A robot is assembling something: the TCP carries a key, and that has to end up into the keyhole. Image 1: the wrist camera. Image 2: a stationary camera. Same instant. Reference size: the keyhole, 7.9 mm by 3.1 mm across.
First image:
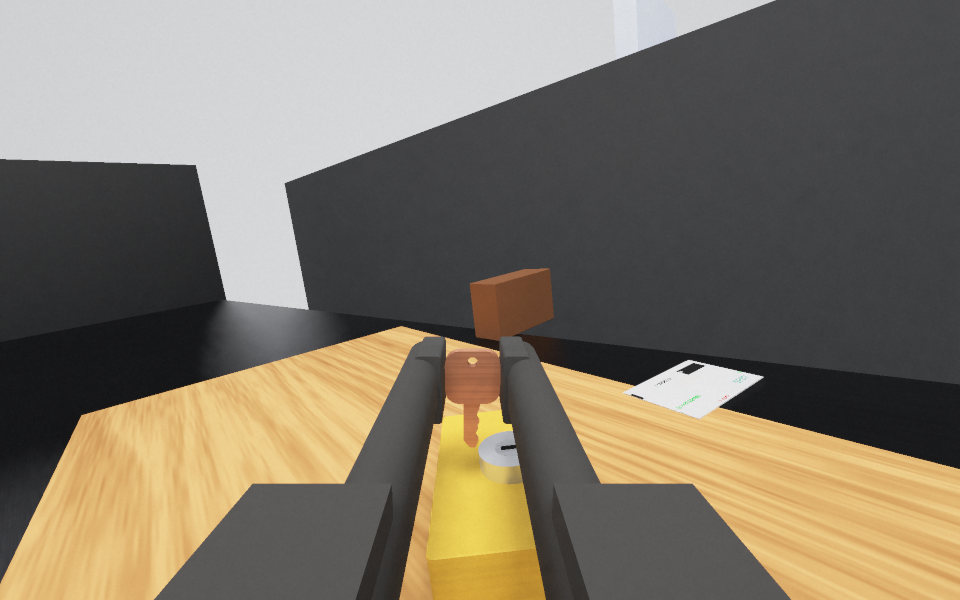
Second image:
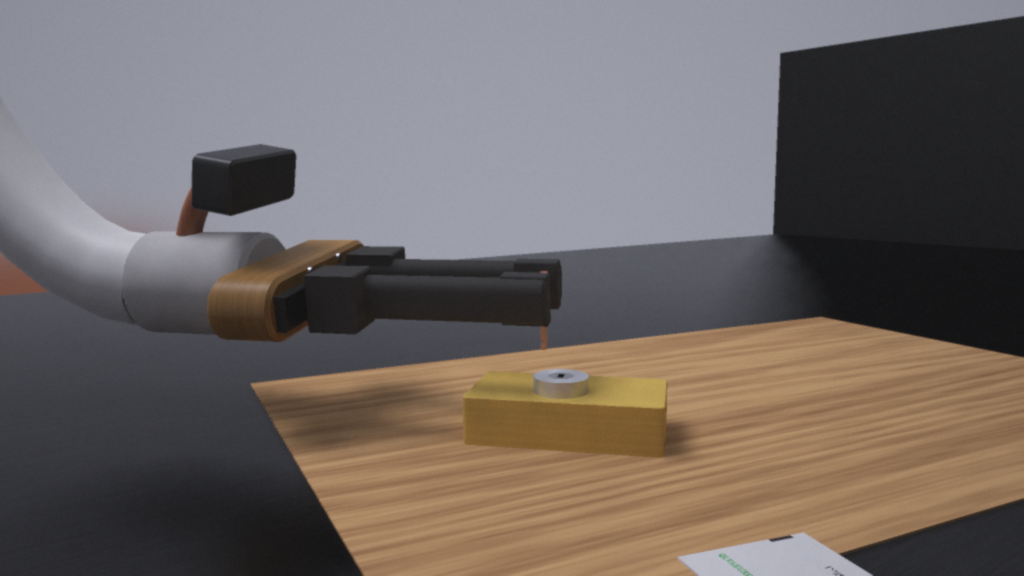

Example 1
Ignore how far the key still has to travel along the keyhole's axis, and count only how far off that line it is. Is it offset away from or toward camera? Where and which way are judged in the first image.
Toward
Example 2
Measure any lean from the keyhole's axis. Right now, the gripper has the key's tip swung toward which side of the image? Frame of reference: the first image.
Left
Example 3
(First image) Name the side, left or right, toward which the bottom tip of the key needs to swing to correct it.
right
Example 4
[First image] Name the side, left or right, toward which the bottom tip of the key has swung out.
left
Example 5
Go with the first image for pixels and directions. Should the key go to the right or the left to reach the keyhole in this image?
The right
